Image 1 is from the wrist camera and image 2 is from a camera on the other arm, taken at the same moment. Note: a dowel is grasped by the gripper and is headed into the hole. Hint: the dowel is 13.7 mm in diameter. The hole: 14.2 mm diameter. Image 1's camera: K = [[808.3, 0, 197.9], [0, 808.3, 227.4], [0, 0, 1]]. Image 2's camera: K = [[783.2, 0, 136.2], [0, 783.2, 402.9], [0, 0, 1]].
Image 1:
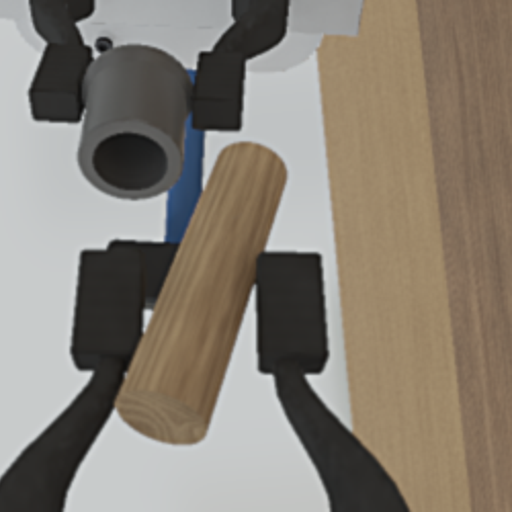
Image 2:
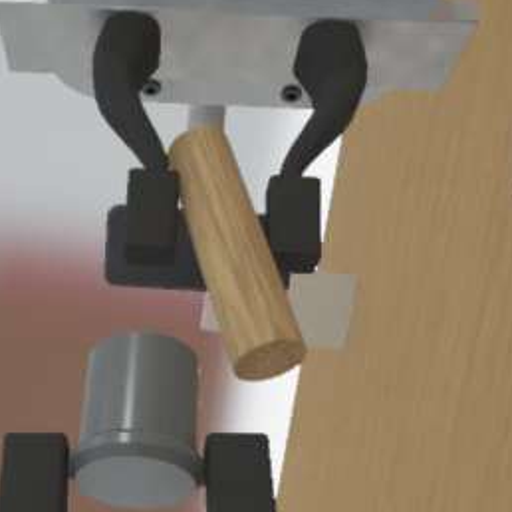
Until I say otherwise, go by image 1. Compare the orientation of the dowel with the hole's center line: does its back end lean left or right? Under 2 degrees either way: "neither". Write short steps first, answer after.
Leading end at (251, 170)
50 mm back along its center line: (169, 396)
If it were straight, that would be at (263, 402)
The difference has a component of 94.3 px left
At about 7.04 px/mm, that's 94.3 / 7.04 = 13.4 mm
Its back end leans asin(13.4 / 50) = 16° that way, so its leading end points right
So: left
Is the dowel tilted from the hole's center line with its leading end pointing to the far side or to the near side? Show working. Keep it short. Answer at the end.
If it were straight, the dowel would be seen about 41° from end-on
It's seen about 44° from end-on
Its back end leans 44 - 41 = 3° to the far side, so its leading end points to the near side
So: near side
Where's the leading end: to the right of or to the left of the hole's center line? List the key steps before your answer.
Leading end at (251, 170), hole at (130, 162)
Gap along the axis ≈ 2.0 mm
Pushed straight in, it lands at (251, 163)
Its miss has a component of 120.8 px right
Scale that way ≈ 5.37 px/mm
Offset = 120.8 / 5.37 = 22.5 mm
So: right
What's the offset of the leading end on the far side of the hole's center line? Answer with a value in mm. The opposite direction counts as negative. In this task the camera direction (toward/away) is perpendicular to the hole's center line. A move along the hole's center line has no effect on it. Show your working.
Image 1: leading end at (251, 170), hole at (130, 162)
Image 2: leading end at (270, 361), hole at (144, 362)
Let g be the gap along the axis, d the offset away from image 1's camera, and s the offset to the right in image 1
s ≈ 22.5 mm
In image 1 it looks -1.2 mm out along the axis: 0.65 g + 0.76 d - 0.09 s = -1.2
In image 2 it looks 2.0 mm out along the axis: 0.83 g + 0.56 d + 0.03 s = 2.0
Solving: g = 2.0 mm, d = -0.7 mm
So: -0.7
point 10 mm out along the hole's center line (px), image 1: (126, 198)
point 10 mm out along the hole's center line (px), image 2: (147, 318)
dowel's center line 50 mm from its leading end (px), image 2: (202, 164)
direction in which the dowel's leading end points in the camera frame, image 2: [0.20, 0.85, -0.48]
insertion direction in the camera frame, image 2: [-0.07, 0.85, -0.52]
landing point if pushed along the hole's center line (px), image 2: (270, 370)
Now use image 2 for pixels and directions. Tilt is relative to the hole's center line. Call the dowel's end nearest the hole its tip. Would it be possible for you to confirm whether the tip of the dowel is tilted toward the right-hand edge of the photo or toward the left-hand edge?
It is tilted toward the right-hand edge.
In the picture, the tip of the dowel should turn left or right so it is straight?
left
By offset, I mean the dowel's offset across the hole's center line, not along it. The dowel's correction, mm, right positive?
-22.5 mm
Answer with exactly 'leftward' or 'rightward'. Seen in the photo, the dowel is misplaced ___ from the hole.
rightward
